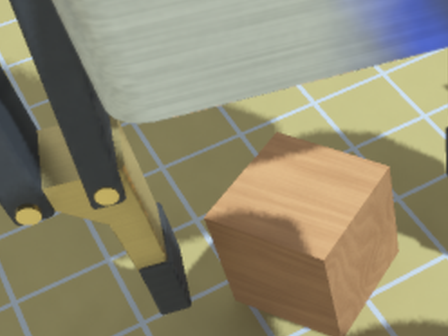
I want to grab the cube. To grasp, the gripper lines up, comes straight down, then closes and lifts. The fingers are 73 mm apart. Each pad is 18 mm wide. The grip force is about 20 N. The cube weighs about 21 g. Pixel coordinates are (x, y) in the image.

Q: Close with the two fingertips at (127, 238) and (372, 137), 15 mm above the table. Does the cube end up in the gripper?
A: No
